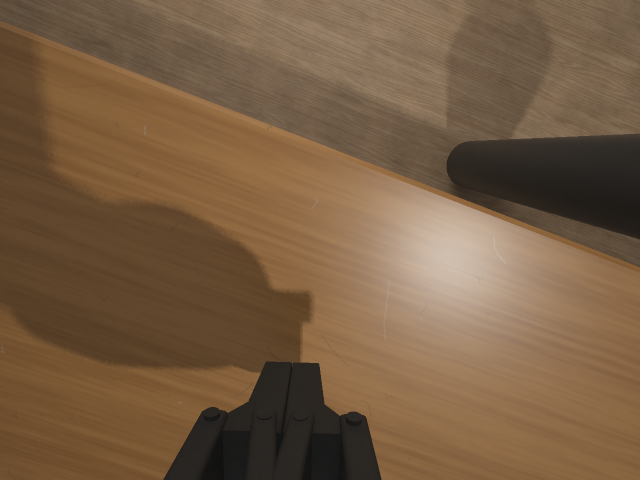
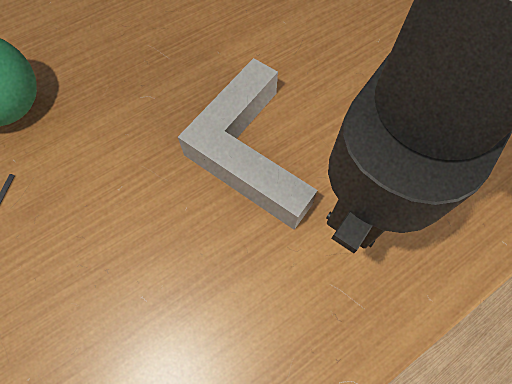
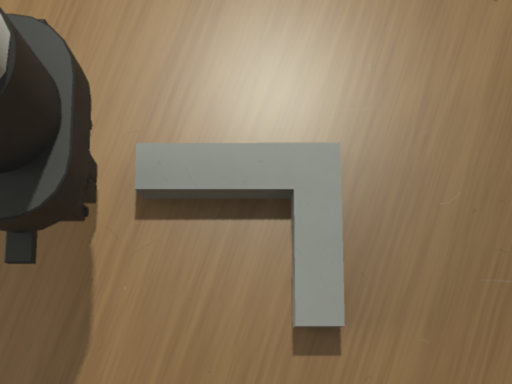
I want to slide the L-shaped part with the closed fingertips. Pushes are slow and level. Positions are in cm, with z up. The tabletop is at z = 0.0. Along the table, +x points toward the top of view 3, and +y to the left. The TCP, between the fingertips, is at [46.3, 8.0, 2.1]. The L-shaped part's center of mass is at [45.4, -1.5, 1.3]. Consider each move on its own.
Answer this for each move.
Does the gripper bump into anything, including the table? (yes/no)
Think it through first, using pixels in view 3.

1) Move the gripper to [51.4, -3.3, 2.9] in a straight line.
Path of the gripper's tip: [75, 183] to [304, 82]
Height above the table: 2.1 cm to 2.9 cm
After 2.2 cm, a finger hits the L-shaped part at [138, 147].
Answer: yes

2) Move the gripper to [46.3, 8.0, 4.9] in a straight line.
Path of the gripper's tip: [75, 183] to [62, 171]
Height above the table: 2.1 cm to 4.9 cm
Nothing is in the way.
Answer: no

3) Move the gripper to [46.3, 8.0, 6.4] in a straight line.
Path of the gripper's tip: [75, 183] to [54, 163]
Height above the table: 2.1 cm to 6.4 cm
Nothing is in the way.
Answer: no
